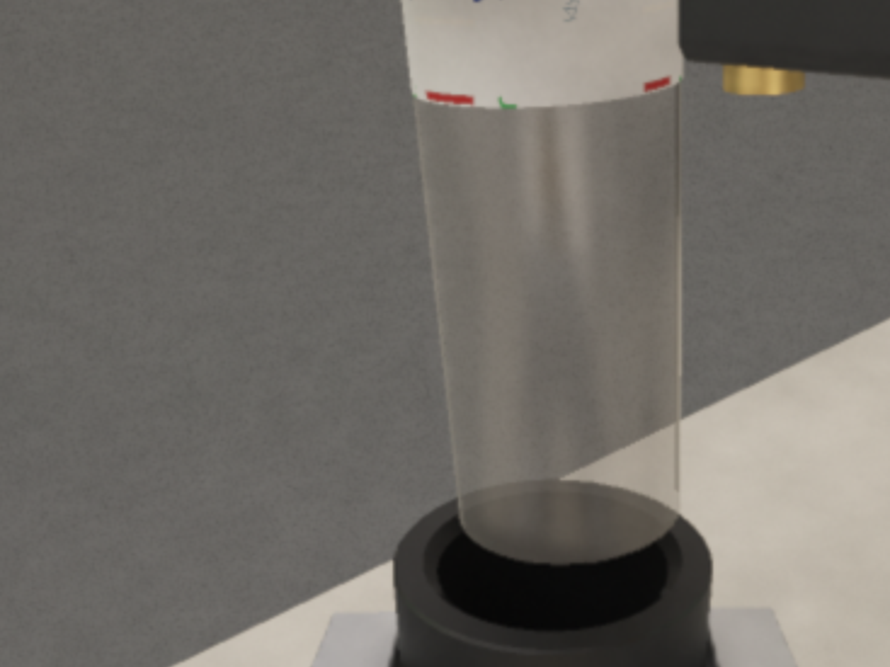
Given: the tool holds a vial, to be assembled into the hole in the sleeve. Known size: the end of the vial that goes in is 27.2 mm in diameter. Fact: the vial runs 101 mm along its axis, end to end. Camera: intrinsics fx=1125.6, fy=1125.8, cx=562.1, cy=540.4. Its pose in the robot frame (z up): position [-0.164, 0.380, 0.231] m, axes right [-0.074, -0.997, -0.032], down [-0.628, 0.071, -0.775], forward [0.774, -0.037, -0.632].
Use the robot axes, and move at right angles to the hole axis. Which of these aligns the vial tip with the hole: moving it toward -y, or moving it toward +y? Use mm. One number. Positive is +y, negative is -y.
2.5
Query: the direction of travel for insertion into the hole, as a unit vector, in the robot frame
[-0.13, 0.04, -0.99]
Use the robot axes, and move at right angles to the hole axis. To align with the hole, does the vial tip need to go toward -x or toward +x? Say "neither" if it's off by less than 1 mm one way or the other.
-x
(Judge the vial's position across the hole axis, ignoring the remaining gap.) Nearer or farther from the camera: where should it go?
nearer
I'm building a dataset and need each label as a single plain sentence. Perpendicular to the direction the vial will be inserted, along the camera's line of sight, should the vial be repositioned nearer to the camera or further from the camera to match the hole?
It should be repositioned nearer to the camera.
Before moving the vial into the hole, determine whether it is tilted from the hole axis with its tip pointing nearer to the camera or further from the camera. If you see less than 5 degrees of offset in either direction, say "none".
none
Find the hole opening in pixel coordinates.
(552, 554)
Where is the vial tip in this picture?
(569, 512)
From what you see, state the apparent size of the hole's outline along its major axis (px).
233 px
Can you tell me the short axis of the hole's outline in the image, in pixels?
125 px
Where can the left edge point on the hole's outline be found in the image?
(436, 555)
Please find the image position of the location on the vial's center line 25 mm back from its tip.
(559, 318)
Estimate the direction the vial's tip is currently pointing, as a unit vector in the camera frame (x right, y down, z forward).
[0.05, 0.86, 0.51]
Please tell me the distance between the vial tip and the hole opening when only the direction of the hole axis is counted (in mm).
2.9 mm
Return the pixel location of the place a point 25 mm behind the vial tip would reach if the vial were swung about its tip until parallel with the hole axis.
(570, 319)
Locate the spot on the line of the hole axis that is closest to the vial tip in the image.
(552, 534)
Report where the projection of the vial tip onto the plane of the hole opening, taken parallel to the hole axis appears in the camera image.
(569, 532)
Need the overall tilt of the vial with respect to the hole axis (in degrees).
3 degrees
